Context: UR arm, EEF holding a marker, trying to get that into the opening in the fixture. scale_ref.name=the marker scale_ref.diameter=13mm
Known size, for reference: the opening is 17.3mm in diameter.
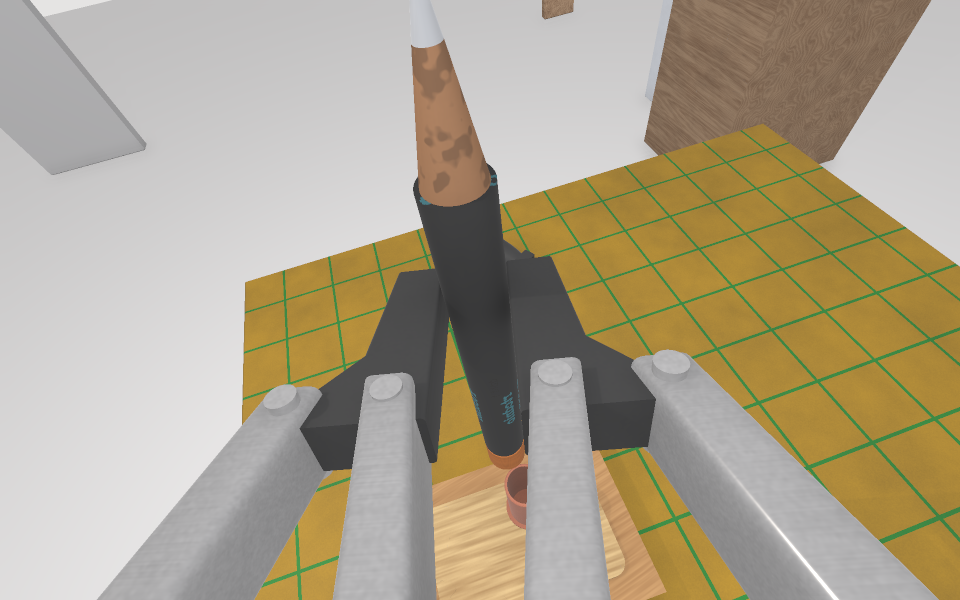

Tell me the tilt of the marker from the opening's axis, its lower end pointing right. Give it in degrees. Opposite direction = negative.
0.1
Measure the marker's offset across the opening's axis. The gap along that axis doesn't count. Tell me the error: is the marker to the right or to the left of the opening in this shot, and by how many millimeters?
To the left, 4.8 millimeters
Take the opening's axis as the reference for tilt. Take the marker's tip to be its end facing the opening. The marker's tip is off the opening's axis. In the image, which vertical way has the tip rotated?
Down
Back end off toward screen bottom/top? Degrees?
Toward screen top, 1.7°
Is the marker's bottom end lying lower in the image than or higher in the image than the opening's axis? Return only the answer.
Lower
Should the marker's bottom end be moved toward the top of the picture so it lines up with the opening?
Yes
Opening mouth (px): x=525, y=484
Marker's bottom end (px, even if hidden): x=506, y=452
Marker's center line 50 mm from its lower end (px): x=494, y=386
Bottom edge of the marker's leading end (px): x=507, y=467
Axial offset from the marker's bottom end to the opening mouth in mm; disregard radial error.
Unclear when looking along the axis: roughly 58 to 82 mm. A look from the side would settle it.
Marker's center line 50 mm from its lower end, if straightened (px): x=494, y=391
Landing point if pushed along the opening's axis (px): x=515, y=495
